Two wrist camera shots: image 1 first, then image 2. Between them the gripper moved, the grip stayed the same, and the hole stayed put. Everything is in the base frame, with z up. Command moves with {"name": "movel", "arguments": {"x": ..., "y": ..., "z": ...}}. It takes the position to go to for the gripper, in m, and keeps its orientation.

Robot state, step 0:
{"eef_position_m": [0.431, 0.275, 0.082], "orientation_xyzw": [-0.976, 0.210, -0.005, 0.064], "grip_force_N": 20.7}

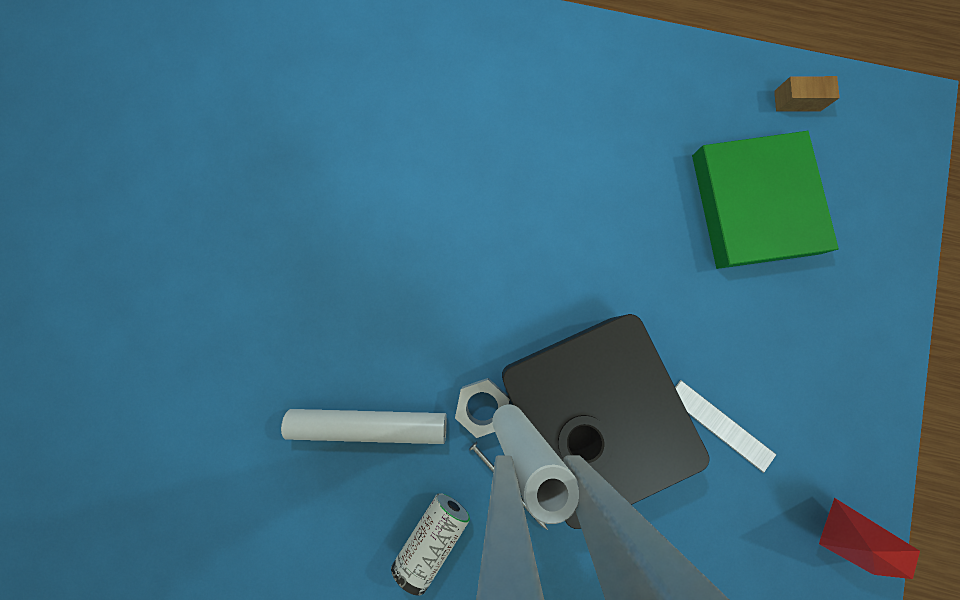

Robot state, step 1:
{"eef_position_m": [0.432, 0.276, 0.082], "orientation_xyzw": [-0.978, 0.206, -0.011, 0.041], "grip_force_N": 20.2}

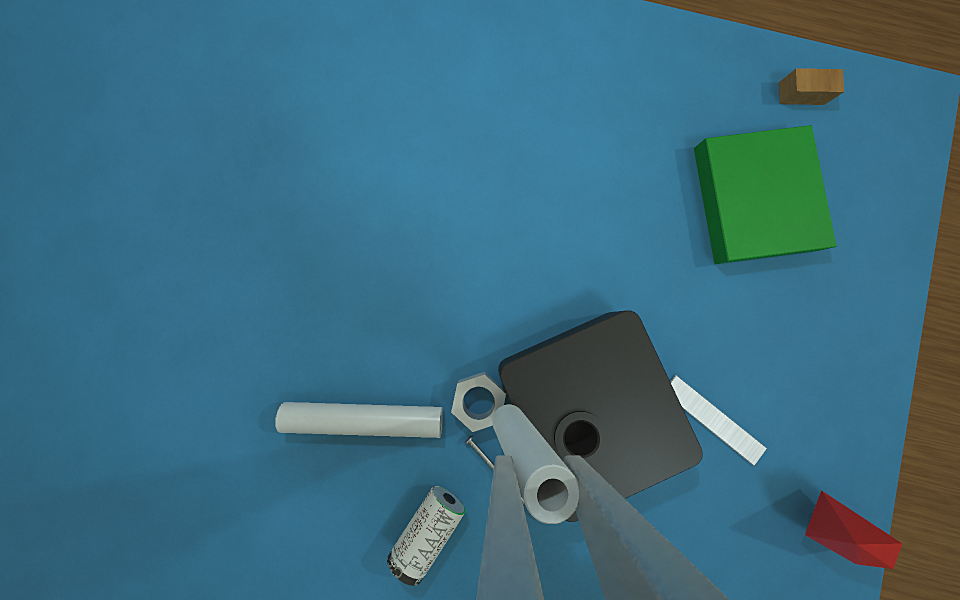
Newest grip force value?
20.2 N
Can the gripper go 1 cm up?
{"name": "movel", "arguments": {"x": 0.432, "y": 0.276, "z": 0.092}}
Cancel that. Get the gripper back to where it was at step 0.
{"name": "movel", "arguments": {"x": 0.431, "y": 0.275, "z": 0.082}}
